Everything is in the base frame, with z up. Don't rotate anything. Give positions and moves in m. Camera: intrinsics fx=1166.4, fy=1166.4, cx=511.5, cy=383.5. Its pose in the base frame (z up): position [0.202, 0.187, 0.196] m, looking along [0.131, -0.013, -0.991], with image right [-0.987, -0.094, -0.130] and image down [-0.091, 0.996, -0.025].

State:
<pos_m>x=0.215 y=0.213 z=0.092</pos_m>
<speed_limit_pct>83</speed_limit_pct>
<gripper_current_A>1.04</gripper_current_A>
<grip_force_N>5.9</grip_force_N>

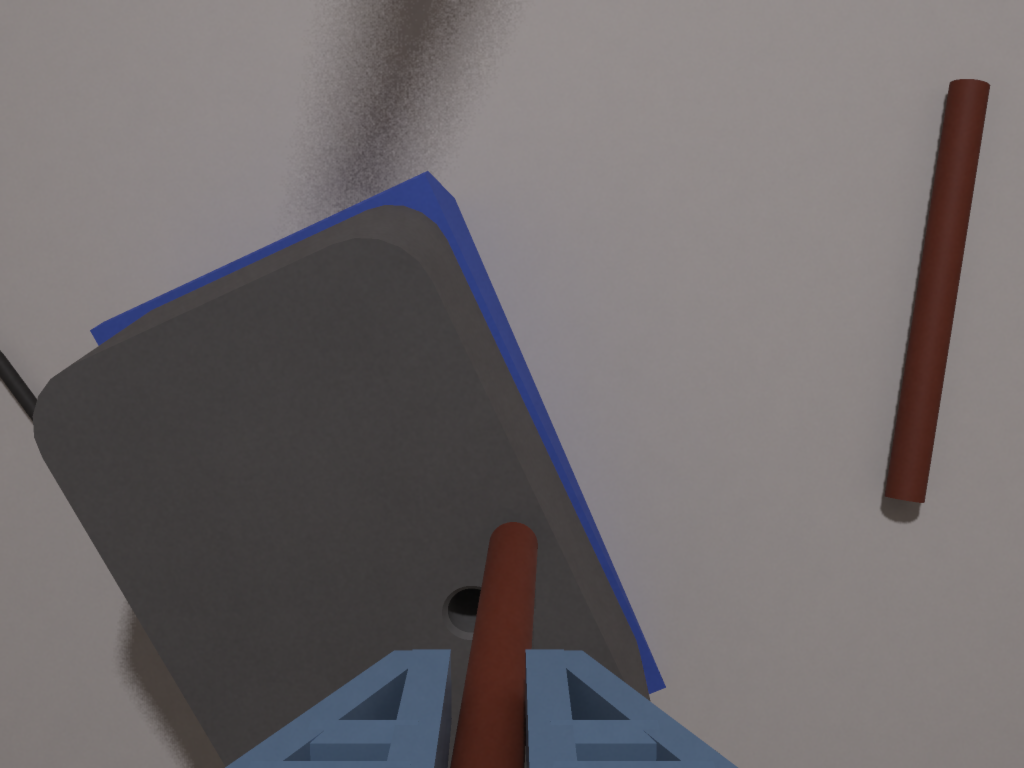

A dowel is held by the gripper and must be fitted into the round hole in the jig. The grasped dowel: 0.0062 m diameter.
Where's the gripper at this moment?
x=0.215 y=0.213 z=0.092
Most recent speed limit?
83%
